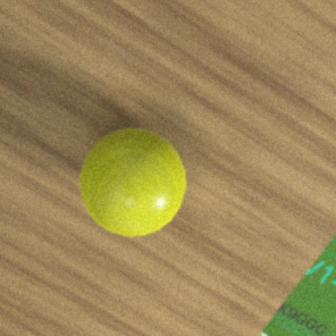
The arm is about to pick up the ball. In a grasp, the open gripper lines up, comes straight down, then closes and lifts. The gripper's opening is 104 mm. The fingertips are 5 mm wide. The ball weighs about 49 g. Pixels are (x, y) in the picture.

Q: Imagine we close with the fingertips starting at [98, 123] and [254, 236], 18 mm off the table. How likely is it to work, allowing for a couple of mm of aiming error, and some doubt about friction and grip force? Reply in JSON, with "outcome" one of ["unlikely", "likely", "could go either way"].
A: {"outcome": "could go either way"}
